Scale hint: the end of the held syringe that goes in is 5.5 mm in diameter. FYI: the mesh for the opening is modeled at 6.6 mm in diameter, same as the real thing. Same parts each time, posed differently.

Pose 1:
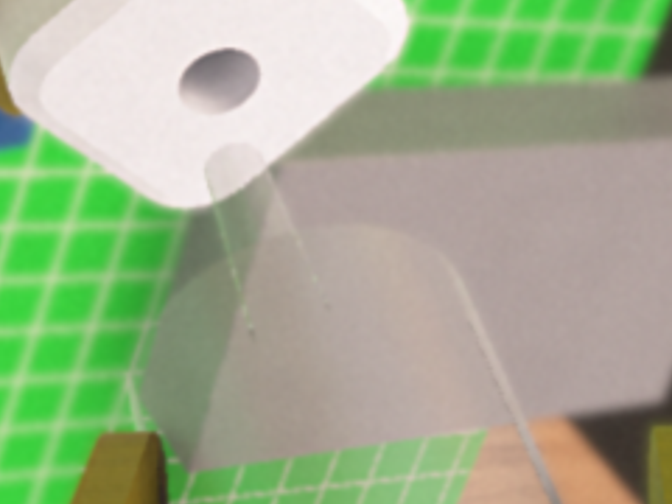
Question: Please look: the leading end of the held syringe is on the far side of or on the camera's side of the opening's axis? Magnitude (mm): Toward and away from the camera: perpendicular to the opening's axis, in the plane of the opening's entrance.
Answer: 0 mm
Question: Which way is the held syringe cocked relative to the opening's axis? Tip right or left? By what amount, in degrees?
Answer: Right, 2°
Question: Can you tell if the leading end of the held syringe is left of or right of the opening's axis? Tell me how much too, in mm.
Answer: Left, 2 mm
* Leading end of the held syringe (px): [233, 165]
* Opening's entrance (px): [219, 82]
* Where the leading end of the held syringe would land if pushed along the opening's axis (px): [199, 86]
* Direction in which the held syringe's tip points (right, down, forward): [-0.34, -0.59, 0.73]

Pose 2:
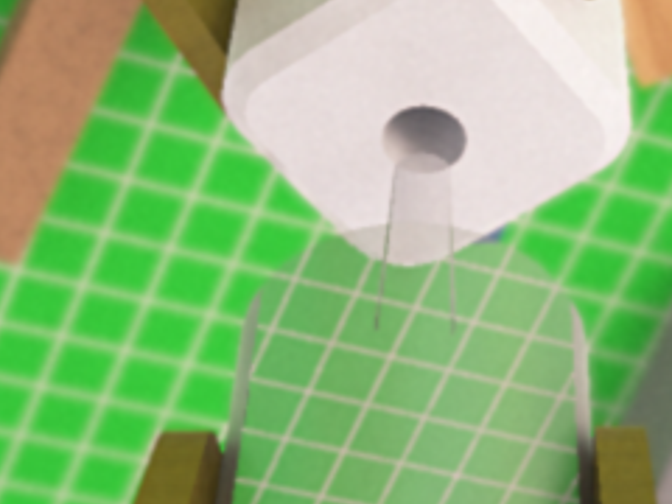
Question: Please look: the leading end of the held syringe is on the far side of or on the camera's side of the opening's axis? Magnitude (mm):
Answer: 0 mm
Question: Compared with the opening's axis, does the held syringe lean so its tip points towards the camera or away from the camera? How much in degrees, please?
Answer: 0°
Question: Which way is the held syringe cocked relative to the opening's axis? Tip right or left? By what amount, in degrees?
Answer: 0°
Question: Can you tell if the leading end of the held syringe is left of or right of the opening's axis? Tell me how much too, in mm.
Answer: 0 mm
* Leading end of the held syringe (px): [422, 176]
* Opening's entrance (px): [424, 140]
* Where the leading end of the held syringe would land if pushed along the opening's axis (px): [424, 140]
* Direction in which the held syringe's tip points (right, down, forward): [-0.01, -0.55, 0.83]

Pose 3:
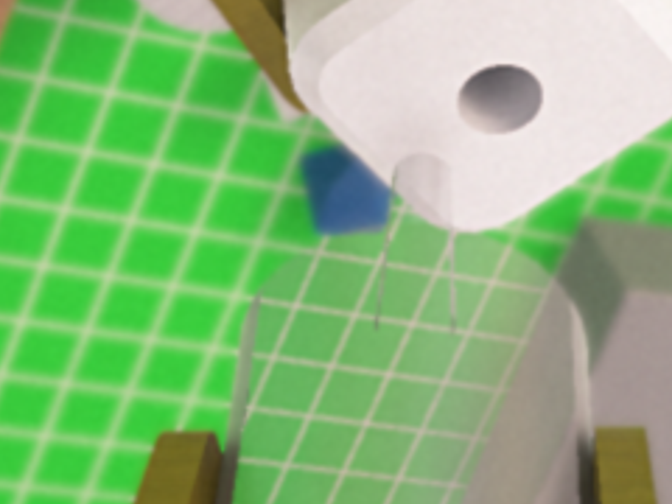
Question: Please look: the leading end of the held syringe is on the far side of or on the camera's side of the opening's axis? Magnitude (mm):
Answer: Far side, 4 mm
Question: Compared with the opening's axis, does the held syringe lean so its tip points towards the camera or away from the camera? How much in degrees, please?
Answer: Away, 1°
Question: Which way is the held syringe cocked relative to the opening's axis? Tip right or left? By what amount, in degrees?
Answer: Right, 8°
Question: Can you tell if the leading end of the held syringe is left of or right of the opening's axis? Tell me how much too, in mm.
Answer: Left, 7 mm
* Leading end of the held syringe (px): [422, 176]
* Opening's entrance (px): [500, 100]
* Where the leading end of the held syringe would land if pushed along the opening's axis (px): [418, 155]
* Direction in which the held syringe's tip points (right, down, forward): [-0.01, -0.55, 0.83]

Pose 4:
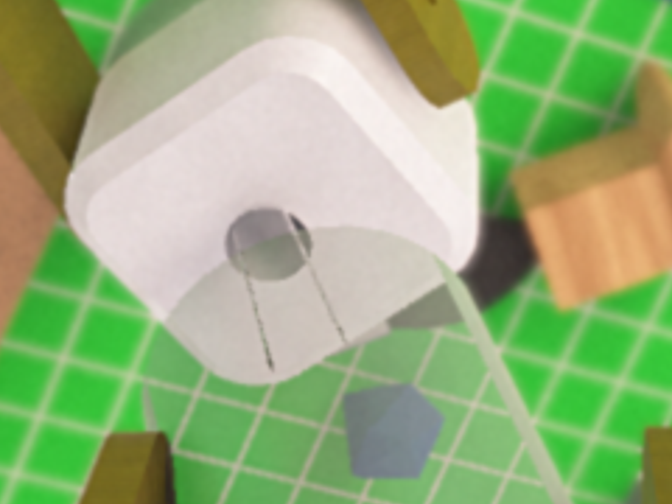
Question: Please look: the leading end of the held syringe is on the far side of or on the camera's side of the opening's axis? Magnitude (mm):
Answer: Camera's side, 2 mm
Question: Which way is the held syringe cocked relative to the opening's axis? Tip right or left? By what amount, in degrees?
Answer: Left, 15°
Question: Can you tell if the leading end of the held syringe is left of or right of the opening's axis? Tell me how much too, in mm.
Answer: Left, 1 mm
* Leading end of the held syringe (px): [261, 227]
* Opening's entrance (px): [268, 245]
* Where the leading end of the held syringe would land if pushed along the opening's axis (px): [262, 222]
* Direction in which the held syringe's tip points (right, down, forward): [-0.30, -0.42, 0.86]

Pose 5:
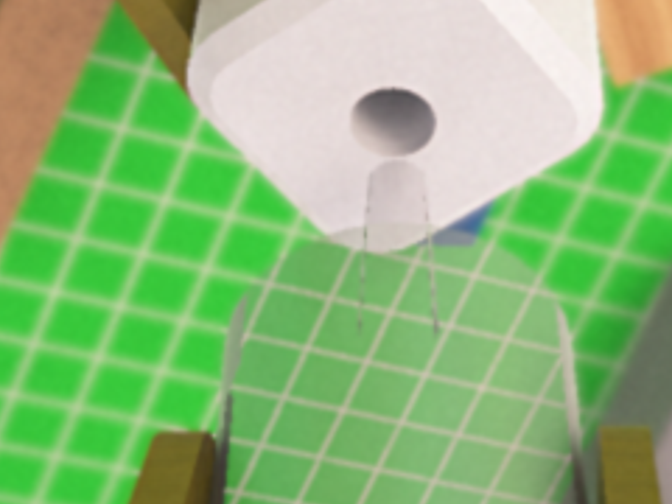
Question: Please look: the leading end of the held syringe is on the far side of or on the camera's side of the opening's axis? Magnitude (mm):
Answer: Far side, 3 mm
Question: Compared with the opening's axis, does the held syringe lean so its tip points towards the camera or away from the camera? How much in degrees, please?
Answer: Away, 1°
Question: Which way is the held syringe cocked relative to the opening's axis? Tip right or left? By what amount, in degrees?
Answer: Left, 2°
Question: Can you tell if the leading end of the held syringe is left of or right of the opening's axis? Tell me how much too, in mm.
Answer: Right, 1 mm
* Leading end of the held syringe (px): [397, 183]
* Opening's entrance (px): [392, 122]
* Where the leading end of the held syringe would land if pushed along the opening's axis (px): [398, 158]
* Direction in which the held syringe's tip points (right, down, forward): [-0.06, -0.53, 0.84]

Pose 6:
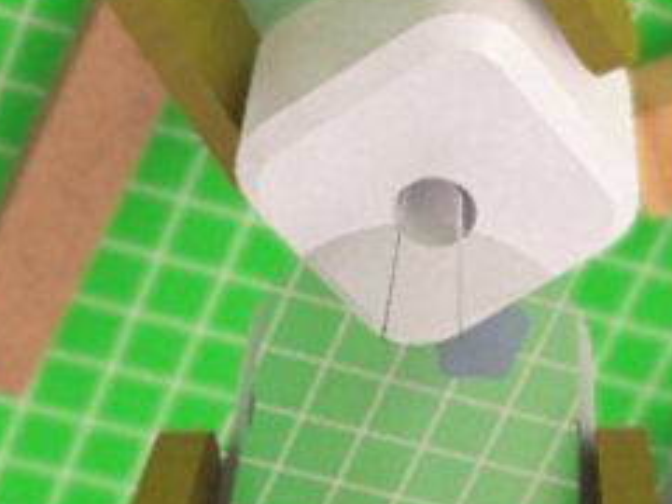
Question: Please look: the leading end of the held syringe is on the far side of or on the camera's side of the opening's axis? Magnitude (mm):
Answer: Camera's side, 3 mm
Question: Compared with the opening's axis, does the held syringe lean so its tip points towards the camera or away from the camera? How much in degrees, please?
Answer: 0°
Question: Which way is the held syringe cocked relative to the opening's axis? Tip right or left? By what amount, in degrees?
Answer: Right, 1°
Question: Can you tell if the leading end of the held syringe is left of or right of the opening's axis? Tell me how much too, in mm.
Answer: 0 mm
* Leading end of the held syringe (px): [432, 199]
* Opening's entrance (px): [434, 213]
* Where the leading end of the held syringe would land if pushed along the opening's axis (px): [433, 177]
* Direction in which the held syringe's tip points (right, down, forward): [0.01, -0.49, 0.87]

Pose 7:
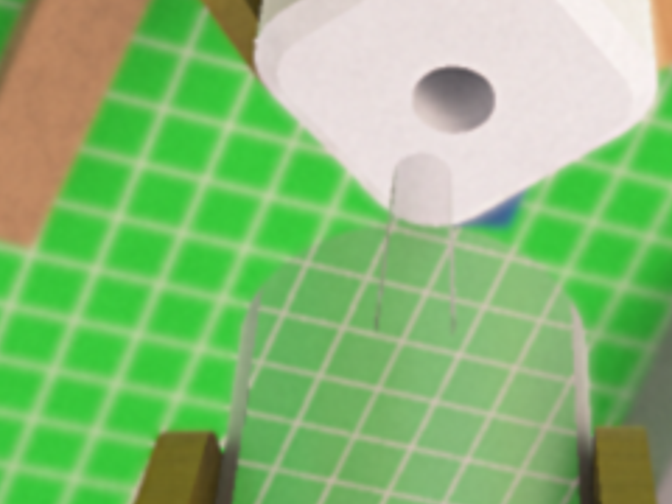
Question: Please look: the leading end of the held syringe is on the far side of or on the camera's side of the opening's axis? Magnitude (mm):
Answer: Far side, 1 mm
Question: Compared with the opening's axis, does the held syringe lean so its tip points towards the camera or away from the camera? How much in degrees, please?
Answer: 0°
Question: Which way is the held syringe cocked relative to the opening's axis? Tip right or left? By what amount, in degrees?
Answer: 0°
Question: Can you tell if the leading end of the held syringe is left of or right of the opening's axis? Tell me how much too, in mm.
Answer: Left, 2 mm
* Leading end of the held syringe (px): [422, 176]
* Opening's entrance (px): [453, 100]
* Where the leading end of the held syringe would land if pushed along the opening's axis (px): [425, 112]
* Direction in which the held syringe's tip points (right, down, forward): [-0.01, -0.55, 0.83]

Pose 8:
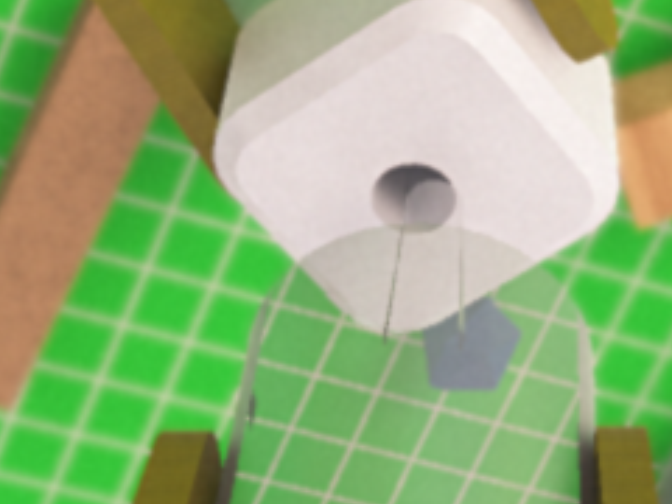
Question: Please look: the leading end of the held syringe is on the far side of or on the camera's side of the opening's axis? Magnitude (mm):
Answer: Camera's side, 2 mm
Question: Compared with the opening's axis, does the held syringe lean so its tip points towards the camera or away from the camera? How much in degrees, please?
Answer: 0°
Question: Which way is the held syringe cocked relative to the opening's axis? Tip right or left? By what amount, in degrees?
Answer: Right, 1°
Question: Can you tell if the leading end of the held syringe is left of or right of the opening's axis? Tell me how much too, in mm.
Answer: Right, 2 mm
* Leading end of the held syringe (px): [434, 204]
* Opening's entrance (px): [413, 198]
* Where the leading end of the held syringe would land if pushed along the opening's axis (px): [435, 182]
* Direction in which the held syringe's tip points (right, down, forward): [0.01, -0.47, 0.88]
